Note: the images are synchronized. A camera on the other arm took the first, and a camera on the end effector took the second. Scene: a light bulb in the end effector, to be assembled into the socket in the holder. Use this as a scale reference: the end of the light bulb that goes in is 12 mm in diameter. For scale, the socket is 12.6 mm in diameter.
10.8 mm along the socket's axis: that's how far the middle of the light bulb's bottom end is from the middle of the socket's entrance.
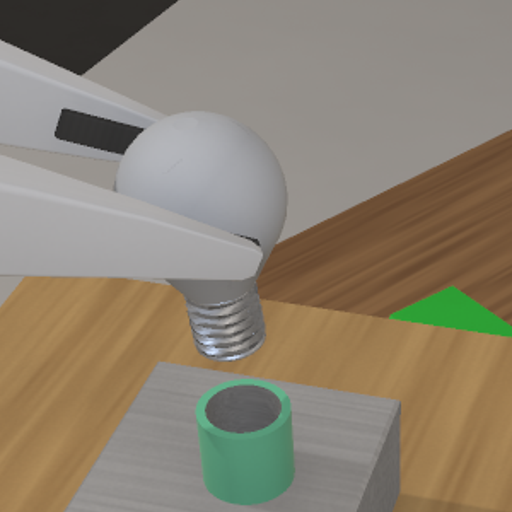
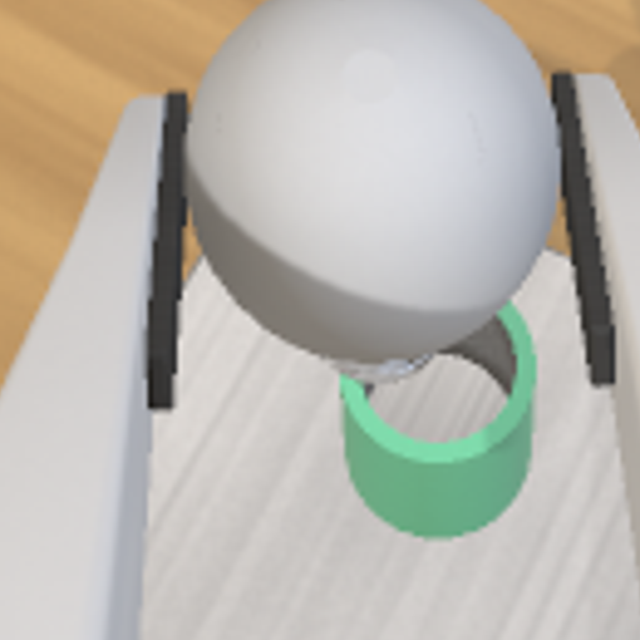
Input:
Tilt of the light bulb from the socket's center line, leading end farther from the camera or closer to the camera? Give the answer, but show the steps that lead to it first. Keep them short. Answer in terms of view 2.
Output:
If it were straight, the light bulb would be seen about 26° from end-on
It's seen about 20° from end-on
Its upper end leans 26 - 20 = 6° closer to the camera, so its leading end points farther from the camera
Answer: farther
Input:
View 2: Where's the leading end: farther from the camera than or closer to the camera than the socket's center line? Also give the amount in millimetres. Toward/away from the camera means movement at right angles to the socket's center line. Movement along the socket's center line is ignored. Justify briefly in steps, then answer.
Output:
View 2: leading end at (378, 308), socket at (437, 363)
View 1: leading end at (231, 340), socket at (243, 408)
Let g be the gap along the axis, d the offset away from view 2's camera, and s the offset to the right in view 2
s ≈ -4.5 mm
In view 2 it looks 3.9 mm out along the axis: 0.42 g + 0.91 d + 0.02 s = 3.9
In view 1 it looks 11.2 mm out along the axis: 0.77 g + 0.07 d - 0.63 s = 11.2
Solving: g = 10.9 mm, d = -0.7 mm
Answer: 0.7 mm closer
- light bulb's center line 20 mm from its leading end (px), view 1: (209, 238)
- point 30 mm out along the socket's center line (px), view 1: (230, 256)
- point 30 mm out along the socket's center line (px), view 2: (436, 173)
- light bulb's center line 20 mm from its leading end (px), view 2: (374, 202)
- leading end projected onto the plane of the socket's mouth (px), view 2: (380, 371)
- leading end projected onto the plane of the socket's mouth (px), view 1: (235, 392)
